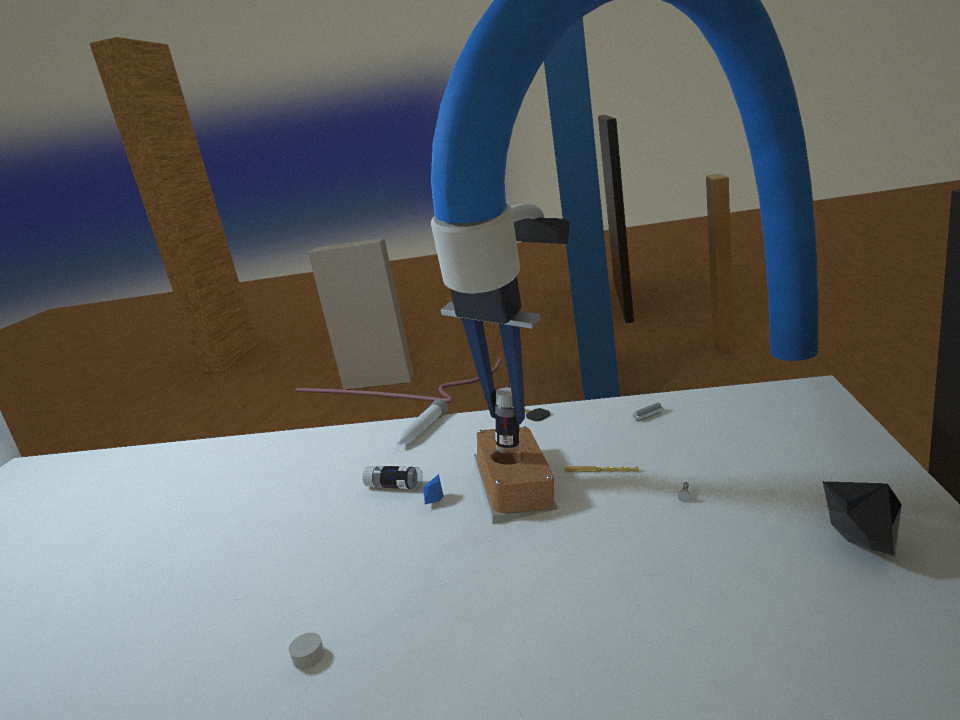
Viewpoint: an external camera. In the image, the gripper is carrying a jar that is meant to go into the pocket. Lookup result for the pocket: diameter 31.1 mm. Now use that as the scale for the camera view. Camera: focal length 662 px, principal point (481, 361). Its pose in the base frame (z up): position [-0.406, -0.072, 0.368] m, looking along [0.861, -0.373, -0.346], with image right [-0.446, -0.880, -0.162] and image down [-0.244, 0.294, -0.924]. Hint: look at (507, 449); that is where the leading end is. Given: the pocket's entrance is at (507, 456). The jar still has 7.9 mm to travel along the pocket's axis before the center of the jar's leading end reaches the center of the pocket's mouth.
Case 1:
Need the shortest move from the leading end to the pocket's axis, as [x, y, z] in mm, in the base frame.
[-0.1, 0.1, 0.0]
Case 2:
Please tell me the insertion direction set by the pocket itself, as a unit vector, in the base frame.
[0.05, 0.14, -0.99]
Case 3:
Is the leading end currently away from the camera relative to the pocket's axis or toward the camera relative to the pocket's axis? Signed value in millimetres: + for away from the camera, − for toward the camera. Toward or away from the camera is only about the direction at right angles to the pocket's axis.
0.1
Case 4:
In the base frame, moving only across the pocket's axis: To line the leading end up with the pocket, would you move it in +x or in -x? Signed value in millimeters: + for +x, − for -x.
-0.1
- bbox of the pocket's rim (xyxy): [492, 449, 522, 463]
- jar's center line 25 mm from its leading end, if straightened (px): (507, 427)
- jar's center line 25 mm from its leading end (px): (507, 427)
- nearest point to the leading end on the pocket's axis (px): (507, 449)
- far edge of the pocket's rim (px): (507, 449)
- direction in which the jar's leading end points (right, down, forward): [0.02, 0.94, 0.33]
